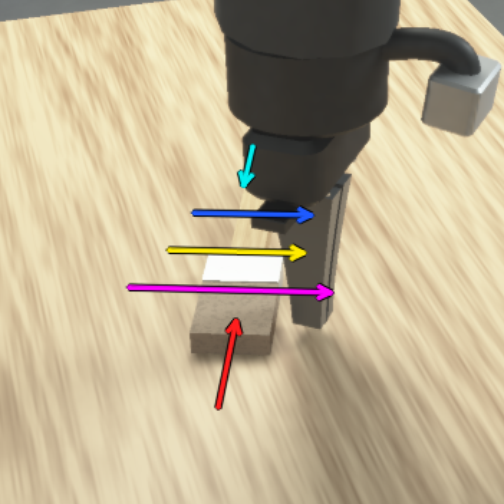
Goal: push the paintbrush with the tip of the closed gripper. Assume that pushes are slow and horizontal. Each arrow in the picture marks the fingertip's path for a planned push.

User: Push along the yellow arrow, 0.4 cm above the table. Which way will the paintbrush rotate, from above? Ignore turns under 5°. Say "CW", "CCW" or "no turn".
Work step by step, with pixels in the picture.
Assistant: The push goes from [169, 250] to [303, 253].
In the picture, it goes mostly right.
The center of mass is at [246, 263].
The push's line passes above the center of mass.
Pushing right, above the center of mass, turns it clockwise.
Answer: CW
